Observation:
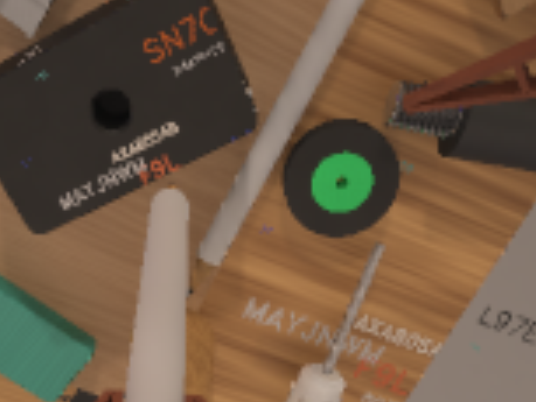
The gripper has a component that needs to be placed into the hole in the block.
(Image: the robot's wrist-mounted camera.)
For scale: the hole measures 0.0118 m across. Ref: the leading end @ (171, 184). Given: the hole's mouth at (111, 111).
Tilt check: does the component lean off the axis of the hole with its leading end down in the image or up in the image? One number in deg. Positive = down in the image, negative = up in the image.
0
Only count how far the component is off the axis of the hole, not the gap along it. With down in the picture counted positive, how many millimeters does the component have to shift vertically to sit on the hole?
-14.5 mm
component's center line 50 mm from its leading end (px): (166, 249)
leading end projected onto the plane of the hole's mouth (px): (173, 159)
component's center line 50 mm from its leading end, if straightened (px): (167, 249)
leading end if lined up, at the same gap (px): (103, 134)
